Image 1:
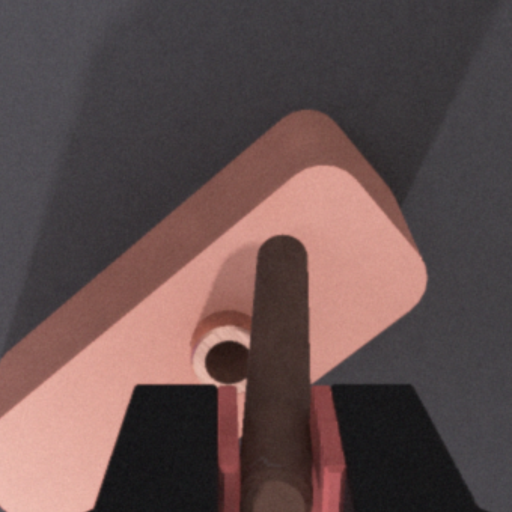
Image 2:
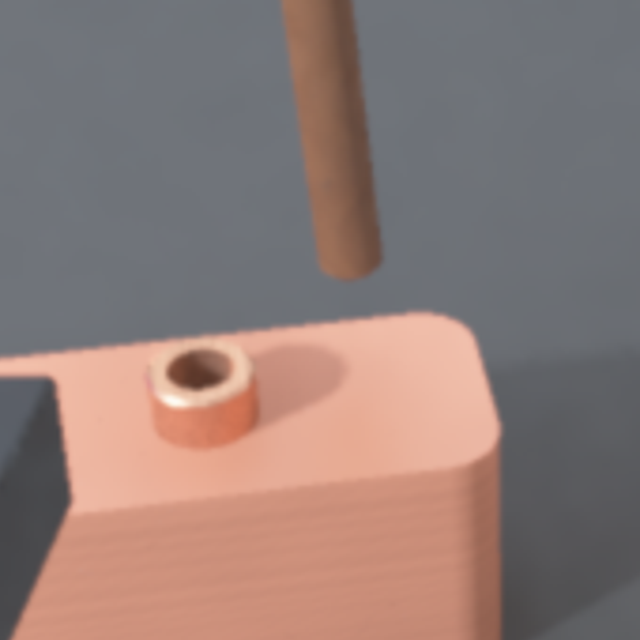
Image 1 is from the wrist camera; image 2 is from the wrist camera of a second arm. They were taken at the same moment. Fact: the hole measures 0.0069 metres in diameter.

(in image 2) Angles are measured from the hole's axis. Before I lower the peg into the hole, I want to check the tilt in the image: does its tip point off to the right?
Yes
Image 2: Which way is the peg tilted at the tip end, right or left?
Right
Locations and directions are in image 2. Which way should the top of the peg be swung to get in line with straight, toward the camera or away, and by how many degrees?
Toward the camera, 3°
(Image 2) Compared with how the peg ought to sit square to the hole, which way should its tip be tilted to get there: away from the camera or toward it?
Away from the camera
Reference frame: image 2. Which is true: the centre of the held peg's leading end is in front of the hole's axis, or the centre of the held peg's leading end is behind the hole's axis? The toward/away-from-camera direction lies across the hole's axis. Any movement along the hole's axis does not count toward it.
Behind
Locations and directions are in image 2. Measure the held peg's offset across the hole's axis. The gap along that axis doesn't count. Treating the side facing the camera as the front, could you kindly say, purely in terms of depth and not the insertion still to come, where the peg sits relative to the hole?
Behind it
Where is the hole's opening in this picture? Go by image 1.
[229, 362]
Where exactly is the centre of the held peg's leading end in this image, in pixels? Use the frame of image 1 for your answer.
[282, 256]
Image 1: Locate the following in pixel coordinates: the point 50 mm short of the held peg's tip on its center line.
[275, 453]
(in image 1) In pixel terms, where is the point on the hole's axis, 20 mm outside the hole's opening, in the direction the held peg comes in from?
[231, 433]
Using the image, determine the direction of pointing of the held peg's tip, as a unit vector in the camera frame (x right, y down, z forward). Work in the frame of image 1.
[0.07, -0.47, 0.88]
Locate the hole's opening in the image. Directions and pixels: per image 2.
[200, 369]
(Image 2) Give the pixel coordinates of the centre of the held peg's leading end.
[351, 266]
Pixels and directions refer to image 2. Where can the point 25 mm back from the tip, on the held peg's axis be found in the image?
[322, 40]
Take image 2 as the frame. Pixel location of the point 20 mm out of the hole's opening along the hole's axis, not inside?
[176, 197]
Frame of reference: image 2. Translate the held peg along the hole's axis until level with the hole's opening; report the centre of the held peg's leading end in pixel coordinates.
[354, 301]
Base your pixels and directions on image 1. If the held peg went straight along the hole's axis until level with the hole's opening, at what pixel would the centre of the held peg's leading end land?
[280, 244]
